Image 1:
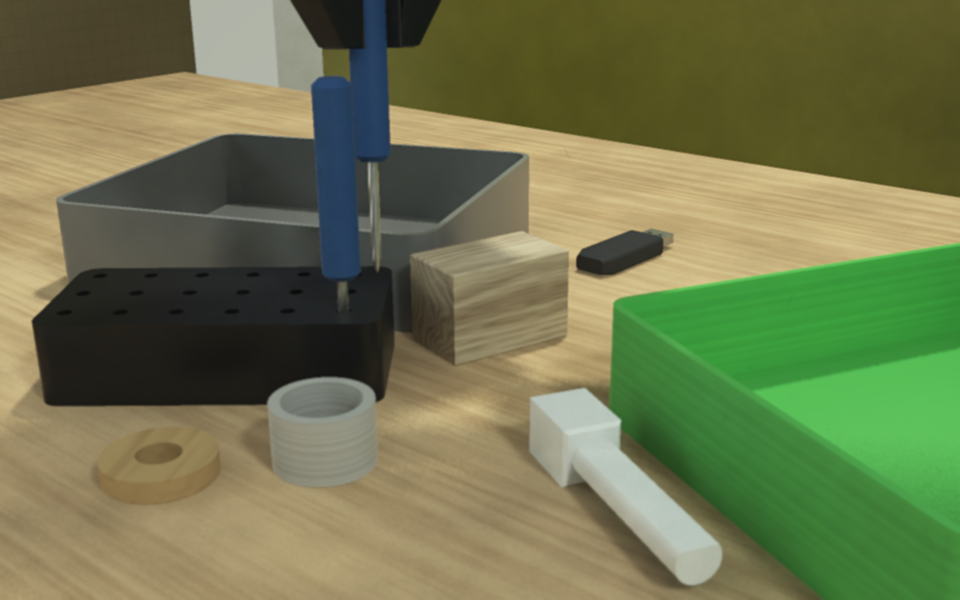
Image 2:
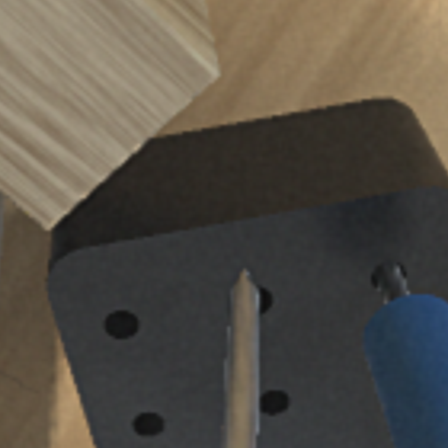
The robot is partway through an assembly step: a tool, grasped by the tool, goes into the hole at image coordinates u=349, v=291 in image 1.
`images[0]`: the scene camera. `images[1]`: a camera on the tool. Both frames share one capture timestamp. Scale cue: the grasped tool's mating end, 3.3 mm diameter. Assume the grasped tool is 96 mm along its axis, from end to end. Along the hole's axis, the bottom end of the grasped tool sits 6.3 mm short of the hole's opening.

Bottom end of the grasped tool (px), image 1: [377, 272]
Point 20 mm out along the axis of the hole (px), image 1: [346, 231]
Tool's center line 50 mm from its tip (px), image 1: [370, 114]
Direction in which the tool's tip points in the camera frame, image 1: [0.02, 0.97, 0.23]
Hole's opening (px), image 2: [255, 301]
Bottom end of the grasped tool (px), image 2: [244, 271]
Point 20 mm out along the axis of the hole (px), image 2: [275, 402]
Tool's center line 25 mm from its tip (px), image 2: [240, 416]
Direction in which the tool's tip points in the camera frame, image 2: [0.00, -0.49, 0.87]
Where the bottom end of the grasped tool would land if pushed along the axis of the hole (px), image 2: [239, 242]
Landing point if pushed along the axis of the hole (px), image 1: [378, 290]

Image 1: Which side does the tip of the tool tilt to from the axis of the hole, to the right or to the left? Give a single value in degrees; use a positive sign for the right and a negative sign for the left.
0

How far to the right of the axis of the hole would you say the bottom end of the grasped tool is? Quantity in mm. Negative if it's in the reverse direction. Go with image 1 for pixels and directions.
9.1

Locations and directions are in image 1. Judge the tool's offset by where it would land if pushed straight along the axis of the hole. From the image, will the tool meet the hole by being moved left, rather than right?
Yes

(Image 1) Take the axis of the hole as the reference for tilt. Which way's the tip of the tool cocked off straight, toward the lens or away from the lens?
Toward
